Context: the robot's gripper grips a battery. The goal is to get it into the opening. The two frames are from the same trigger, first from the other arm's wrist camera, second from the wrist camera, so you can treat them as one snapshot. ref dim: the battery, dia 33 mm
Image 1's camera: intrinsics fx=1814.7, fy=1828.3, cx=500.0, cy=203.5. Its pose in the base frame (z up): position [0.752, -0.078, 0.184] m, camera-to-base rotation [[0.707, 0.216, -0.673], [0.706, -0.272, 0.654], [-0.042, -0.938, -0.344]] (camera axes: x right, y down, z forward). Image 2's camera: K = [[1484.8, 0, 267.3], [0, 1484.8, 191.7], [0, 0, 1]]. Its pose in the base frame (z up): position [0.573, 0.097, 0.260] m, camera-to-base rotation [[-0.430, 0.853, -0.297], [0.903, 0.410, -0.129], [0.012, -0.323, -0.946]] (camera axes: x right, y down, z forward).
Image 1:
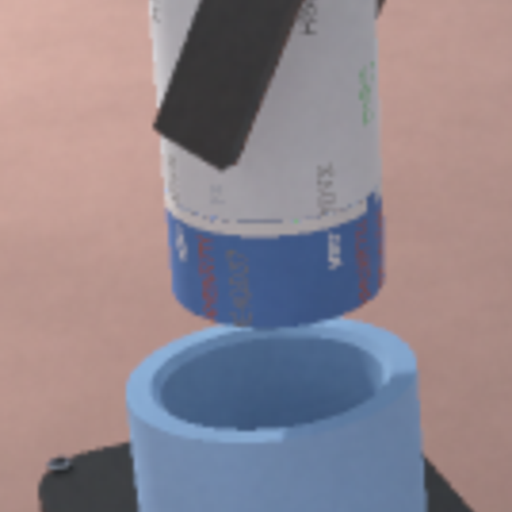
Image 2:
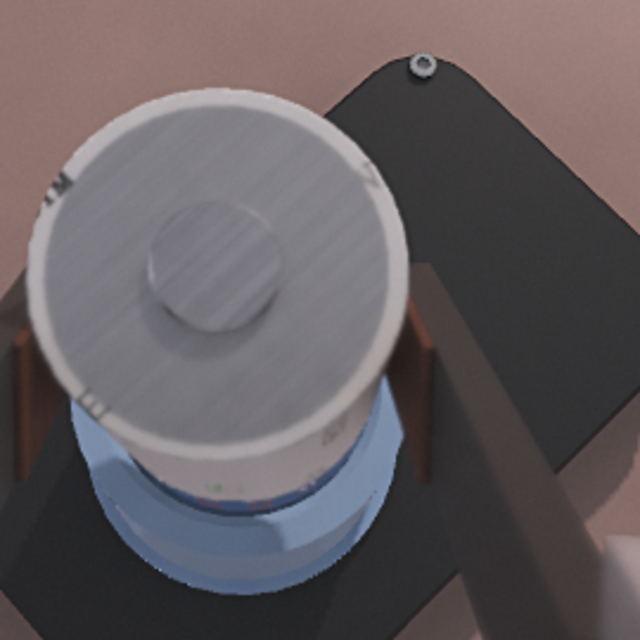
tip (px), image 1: [279, 282]
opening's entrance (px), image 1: [272, 374]
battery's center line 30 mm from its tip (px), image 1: [269, 100]
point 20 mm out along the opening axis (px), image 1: [261, 257]
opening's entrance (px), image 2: [240, 382]
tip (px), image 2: [243, 377]
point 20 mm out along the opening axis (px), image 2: [239, 350]
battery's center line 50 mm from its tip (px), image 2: [223, 294]
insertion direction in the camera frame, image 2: [-0.01, 0.32, 0.95]
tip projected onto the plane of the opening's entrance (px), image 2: [243, 401]
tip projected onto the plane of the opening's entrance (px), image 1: [287, 374]
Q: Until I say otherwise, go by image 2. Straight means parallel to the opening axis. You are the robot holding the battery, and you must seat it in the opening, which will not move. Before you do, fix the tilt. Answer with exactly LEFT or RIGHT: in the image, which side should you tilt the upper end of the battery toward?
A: RIGHT
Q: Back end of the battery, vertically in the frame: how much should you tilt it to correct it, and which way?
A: 3°, up
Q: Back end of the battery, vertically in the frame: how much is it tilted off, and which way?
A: 3°, down
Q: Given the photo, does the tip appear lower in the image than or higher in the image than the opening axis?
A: lower
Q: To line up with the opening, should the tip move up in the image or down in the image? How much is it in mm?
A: up, 2.5 mm
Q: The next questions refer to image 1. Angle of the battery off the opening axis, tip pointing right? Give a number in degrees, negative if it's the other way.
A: -2
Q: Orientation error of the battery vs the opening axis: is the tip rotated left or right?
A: left
